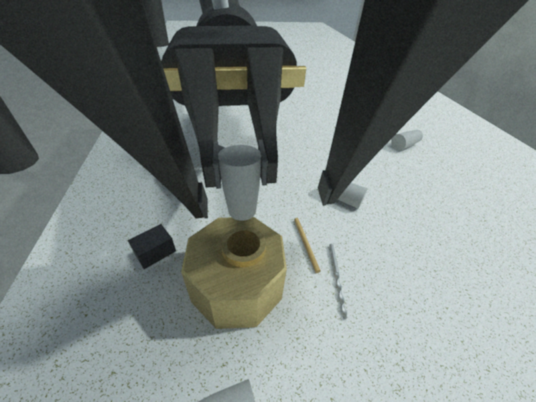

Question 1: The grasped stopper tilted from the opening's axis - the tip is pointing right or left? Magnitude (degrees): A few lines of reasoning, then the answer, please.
Tip at (242, 210)
30 mm back along its center line: (240, 163)
If it were straight, that would be at (240, 165)
The difference has a component of 0.6 px left
At about 2.14 px/mm, that's 0.6 / 2.14 = 0.3 mm
Its top leans asin(0.3 / 30) = 1° that way, so its tip points right
=> right, 1 deg
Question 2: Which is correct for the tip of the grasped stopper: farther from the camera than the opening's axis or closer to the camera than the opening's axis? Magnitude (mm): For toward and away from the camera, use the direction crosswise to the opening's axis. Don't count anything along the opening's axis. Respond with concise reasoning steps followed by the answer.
Tip at (242, 210), opening at (243, 242)
Gap along the axis ≈ 21.3 mm
Pushed straight in, it lands at (243, 235)
Its miss has a component of 7.0 px farther from the camera
Scale that way ≈ 1.32 px/mm
Offset = 7.0 / 1.32 = 5.3 mm
=> farther, 5.3 mm
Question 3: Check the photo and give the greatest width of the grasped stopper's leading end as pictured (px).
28 px
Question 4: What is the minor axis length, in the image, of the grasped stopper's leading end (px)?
18 px
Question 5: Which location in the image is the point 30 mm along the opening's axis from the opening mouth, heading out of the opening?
(242, 205)
